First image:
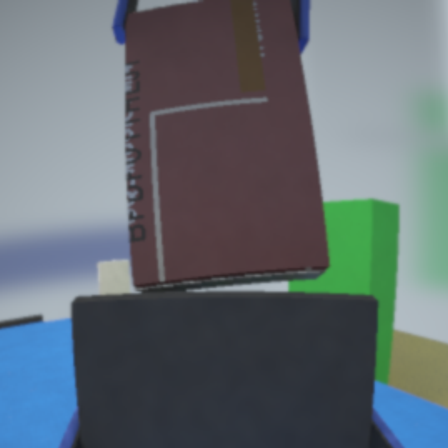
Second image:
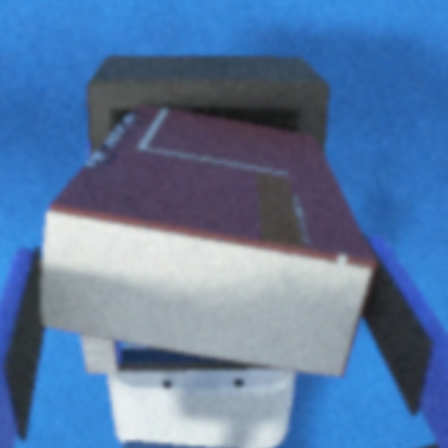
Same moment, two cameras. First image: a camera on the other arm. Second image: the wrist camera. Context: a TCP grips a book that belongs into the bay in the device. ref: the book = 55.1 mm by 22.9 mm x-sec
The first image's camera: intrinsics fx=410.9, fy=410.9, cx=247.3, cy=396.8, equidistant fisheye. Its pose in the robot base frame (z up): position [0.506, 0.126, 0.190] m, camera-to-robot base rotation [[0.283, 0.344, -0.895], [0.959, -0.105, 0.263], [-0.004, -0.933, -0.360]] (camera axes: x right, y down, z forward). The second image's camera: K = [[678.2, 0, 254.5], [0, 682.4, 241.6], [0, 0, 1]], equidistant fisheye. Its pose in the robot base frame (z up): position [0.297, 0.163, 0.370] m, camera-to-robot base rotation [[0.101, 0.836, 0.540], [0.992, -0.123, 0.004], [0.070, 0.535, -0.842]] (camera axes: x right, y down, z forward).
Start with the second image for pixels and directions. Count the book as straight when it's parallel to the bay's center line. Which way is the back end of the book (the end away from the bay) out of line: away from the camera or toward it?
Toward it
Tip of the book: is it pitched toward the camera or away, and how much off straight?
Away, 5°
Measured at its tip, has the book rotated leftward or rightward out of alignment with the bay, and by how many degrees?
Rightward, 4°
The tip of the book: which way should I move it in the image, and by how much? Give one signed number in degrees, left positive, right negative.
4°
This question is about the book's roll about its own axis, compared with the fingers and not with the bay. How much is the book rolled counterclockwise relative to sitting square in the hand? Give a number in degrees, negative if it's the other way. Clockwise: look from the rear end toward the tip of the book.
-10
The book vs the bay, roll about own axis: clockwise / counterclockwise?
Clockwise
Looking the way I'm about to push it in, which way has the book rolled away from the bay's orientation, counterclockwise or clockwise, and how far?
Clockwise, 9°.
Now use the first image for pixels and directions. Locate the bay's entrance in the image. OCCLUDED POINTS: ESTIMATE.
[219, 293]
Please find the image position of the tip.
[232, 282]
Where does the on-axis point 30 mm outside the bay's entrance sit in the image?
[219, 196]
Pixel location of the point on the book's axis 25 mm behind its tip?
[225, 203]
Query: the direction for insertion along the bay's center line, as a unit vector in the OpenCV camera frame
[0.00, 0.97, 0.23]
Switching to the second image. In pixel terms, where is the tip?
[220, 154]
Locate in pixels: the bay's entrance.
[206, 150]
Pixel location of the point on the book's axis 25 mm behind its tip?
[217, 176]
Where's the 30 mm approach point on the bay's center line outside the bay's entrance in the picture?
[210, 182]
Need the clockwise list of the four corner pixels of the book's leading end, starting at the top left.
[139, 107], [312, 138], [298, 202], [130, 172]
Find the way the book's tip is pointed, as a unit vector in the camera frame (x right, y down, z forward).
[-0.02, -0.35, 0.94]
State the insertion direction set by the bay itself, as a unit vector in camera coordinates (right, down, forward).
[-0.10, -0.42, 0.90]
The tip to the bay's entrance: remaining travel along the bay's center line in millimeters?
3 mm
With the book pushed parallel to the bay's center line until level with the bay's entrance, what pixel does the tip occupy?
[219, 151]
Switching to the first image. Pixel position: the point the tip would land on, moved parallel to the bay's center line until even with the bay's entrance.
[232, 293]
